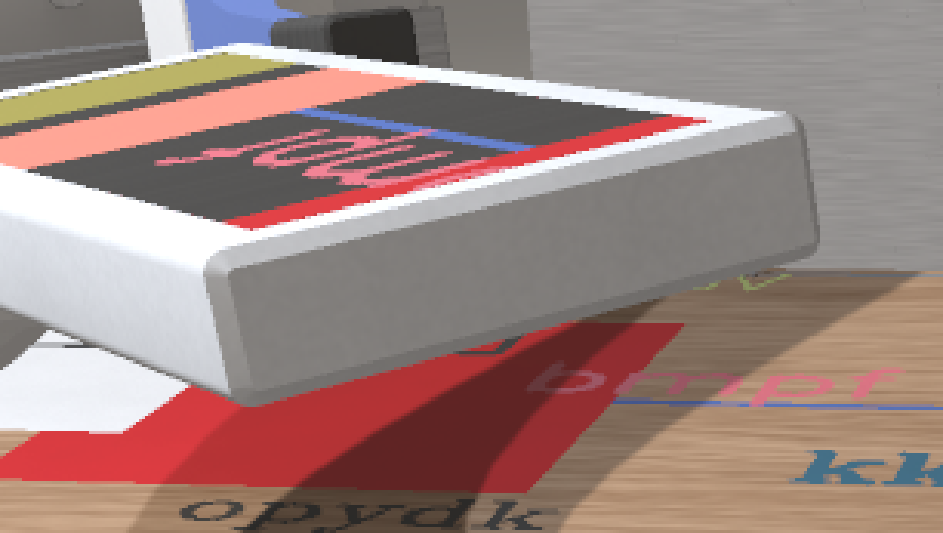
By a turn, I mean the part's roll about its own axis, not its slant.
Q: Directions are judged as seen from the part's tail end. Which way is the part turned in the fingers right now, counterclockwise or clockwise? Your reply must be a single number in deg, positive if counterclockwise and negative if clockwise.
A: -4
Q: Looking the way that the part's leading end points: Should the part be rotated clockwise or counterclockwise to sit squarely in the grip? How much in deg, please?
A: Counterclockwise, 4 deg
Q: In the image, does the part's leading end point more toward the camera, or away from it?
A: Toward
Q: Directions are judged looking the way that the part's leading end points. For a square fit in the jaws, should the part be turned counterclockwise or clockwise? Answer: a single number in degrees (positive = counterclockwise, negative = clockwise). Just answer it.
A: 4
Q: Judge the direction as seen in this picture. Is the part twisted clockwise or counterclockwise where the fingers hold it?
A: Counterclockwise
